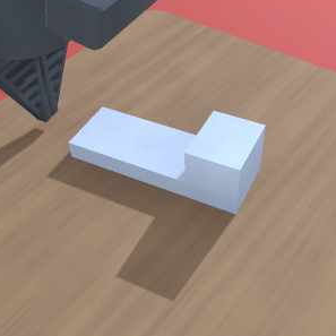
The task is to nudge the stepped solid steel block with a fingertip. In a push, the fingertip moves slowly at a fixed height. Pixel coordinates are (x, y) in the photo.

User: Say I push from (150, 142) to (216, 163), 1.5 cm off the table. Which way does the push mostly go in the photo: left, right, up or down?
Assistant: right

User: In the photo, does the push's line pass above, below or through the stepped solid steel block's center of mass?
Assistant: Through it

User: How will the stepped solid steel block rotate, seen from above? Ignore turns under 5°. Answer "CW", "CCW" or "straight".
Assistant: straight
